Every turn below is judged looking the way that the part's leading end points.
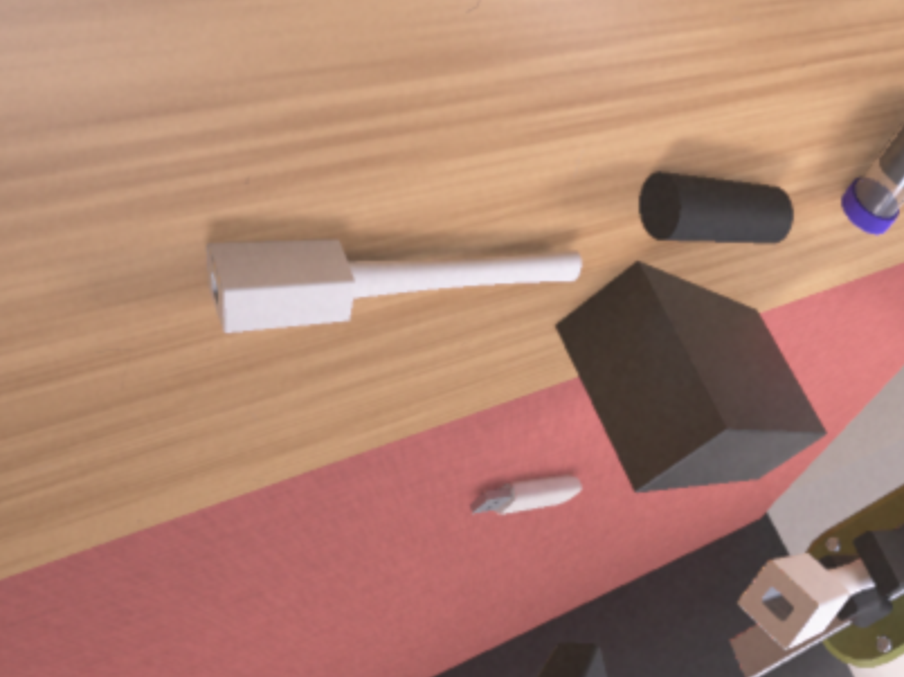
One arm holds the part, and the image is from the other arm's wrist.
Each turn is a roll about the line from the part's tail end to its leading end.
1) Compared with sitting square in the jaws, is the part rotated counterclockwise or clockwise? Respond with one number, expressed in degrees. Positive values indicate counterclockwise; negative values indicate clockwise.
-22
